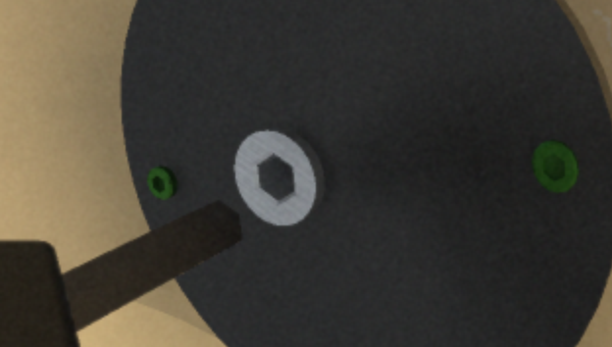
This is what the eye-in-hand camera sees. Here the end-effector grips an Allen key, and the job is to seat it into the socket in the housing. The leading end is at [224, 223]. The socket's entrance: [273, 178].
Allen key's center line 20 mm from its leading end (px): [112, 281]
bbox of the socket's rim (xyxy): [255, 156, 292, 201]
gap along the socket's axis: 16 mm
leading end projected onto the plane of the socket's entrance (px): [292, 193]

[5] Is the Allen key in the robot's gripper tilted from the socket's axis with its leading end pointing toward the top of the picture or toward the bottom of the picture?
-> up
